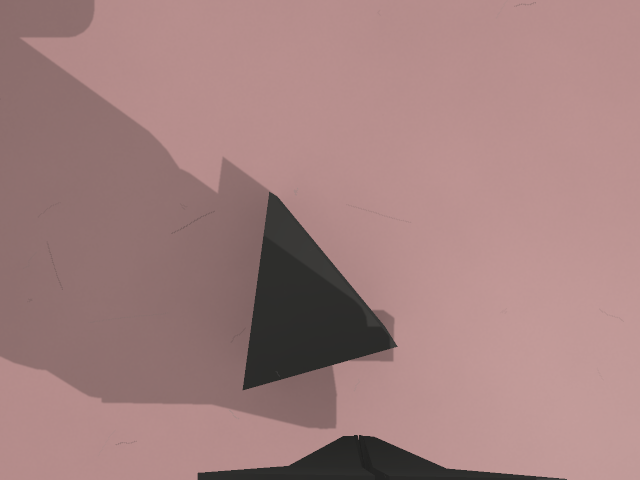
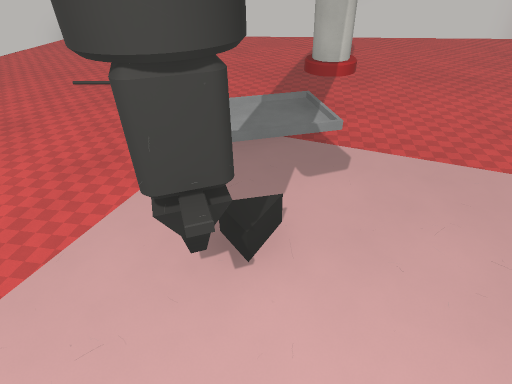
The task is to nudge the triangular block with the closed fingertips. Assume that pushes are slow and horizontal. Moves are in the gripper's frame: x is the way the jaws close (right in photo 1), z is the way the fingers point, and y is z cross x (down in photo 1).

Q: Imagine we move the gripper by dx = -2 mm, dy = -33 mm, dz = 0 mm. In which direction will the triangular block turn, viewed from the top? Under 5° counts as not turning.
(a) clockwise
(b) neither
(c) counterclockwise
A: c

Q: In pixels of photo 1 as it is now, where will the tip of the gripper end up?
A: (353, 316)

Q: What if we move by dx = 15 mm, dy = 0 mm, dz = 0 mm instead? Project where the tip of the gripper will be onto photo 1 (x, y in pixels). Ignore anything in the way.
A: (419, 454)

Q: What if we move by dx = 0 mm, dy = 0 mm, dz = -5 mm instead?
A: (359, 461)
